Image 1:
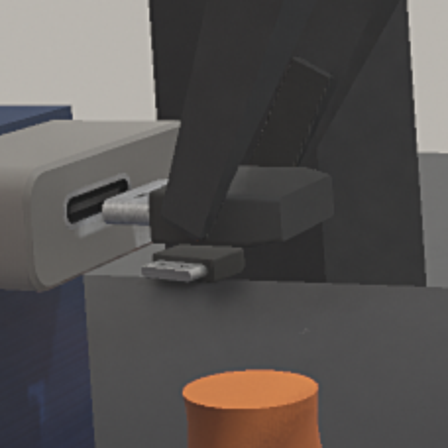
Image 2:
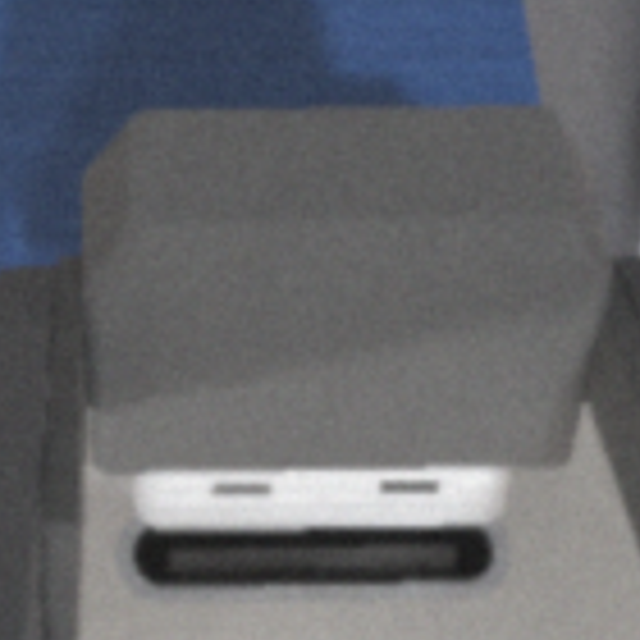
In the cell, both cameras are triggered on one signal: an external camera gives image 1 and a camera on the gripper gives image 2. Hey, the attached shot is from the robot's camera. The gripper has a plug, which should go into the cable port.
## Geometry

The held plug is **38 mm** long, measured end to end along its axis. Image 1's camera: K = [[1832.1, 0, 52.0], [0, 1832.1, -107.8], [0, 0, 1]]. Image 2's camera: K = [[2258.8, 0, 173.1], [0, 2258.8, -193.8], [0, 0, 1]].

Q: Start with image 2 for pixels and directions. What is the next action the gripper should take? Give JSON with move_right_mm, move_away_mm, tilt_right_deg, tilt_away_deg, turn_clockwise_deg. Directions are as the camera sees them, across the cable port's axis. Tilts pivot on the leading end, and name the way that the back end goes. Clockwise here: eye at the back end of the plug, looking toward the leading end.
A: {"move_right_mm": -0.1, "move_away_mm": 0.1, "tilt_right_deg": 0, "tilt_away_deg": 0, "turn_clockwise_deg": 0}
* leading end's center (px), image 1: (132, 201)
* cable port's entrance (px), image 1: (98, 200)
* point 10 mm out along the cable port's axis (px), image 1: (141, 202)
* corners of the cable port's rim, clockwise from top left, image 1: (65, 199), (127, 176), (129, 201), (67, 226)
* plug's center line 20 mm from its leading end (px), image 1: (222, 204)
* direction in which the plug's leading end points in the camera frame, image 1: [-0.86, 0.06, 0.51]
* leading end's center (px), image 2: (319, 496)
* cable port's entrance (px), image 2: (313, 552)
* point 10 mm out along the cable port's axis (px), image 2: (319, 480)
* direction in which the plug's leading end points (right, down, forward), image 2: [0.00, 0.73, 0.69]
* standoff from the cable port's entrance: 7.9 mm
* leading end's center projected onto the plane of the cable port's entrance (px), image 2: (315, 552)
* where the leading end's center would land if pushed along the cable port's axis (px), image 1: (98, 200)
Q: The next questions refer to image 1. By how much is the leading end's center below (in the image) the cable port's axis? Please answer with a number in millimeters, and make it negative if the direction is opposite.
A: 0.0
